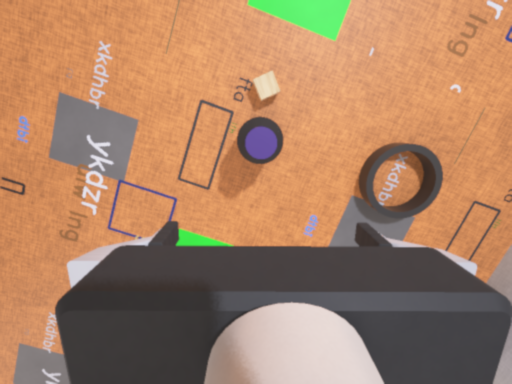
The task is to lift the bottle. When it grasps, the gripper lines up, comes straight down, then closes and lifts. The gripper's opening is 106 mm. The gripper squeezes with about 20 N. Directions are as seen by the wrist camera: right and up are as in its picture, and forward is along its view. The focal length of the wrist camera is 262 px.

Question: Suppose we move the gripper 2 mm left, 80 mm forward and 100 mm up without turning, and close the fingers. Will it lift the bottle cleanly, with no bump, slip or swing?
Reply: No.
